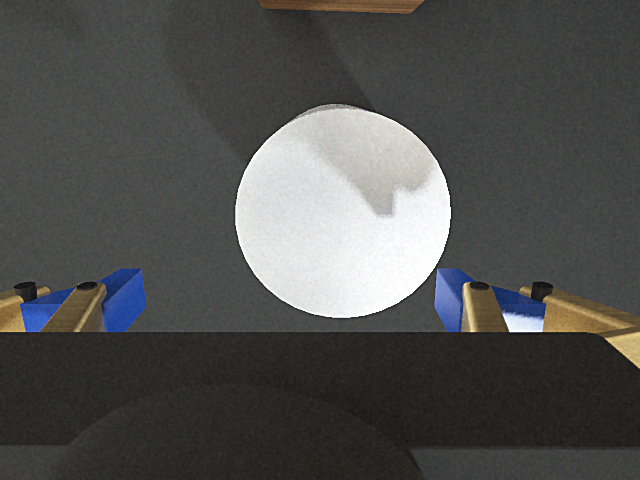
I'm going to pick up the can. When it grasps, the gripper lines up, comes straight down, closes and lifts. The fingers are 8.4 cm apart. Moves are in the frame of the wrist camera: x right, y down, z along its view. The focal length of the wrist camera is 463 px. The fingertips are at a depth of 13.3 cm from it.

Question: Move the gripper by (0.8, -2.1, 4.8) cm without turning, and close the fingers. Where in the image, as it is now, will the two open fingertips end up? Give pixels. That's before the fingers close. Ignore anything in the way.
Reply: (210, 222) and (425, 222)

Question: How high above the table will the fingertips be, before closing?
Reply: 8.9 cm

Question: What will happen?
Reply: A finger hits the can on the way in.
